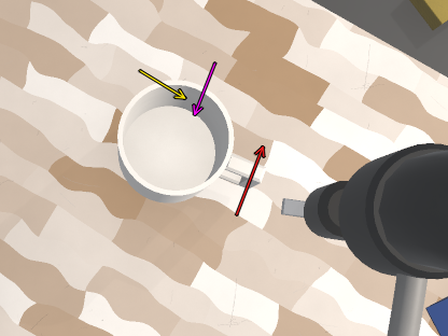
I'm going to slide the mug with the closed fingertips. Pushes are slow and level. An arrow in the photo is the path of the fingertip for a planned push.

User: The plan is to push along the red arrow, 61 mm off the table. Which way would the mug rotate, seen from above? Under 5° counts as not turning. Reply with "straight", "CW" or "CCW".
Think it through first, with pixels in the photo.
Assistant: The push goes from [236, 214] to [262, 147].
In the photo, it goes mostly up.
The center of mass is at [178, 149].
The push's line passes right of the center of mass.
Pushing up, right of the center of mass, turns it counterclockwise.
Answer: CCW
